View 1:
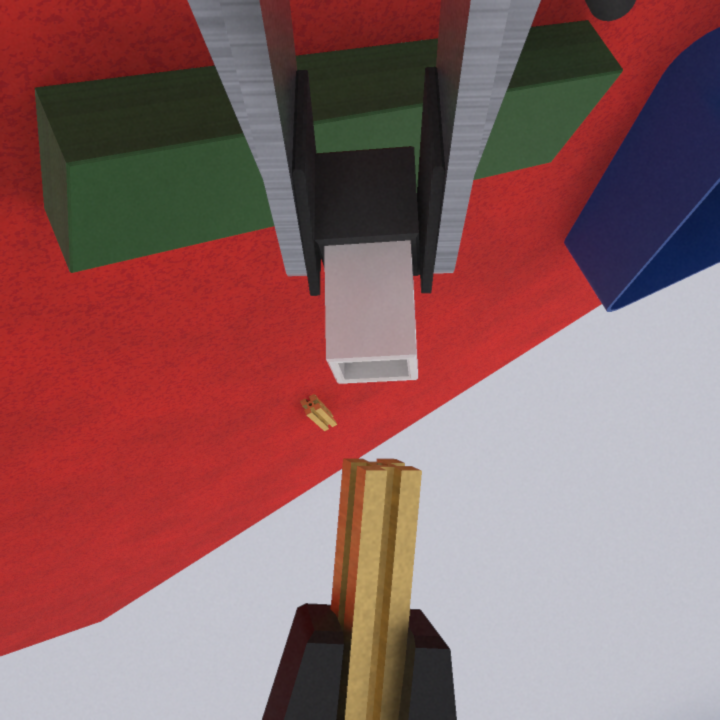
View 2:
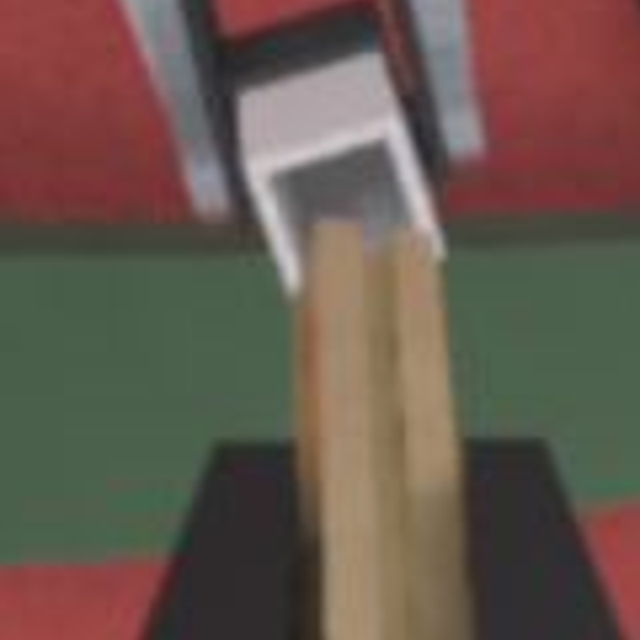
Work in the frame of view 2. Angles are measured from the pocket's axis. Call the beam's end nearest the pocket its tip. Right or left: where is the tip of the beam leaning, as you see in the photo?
right
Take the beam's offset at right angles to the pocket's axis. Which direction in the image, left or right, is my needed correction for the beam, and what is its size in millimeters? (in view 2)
Left, 0.6 mm
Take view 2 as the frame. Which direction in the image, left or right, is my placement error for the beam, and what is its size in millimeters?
Right, 0.6 mm
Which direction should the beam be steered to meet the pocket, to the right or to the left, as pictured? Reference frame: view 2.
It should be steered to the left.
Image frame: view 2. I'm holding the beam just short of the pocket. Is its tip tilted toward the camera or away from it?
Toward the camera.
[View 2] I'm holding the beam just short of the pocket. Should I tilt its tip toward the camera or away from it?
Away from the camera.
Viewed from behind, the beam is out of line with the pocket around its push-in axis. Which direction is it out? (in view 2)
Clockwise
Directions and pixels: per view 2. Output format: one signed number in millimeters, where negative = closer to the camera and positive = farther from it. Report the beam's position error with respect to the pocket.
-1.4
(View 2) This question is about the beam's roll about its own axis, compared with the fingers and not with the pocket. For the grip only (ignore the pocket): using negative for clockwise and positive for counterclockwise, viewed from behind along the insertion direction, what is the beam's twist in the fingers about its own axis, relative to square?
-13°
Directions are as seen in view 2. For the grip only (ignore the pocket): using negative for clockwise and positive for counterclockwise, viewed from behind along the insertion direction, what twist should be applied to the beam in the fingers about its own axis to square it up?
13°
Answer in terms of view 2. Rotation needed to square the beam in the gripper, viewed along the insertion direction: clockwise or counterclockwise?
Counterclockwise
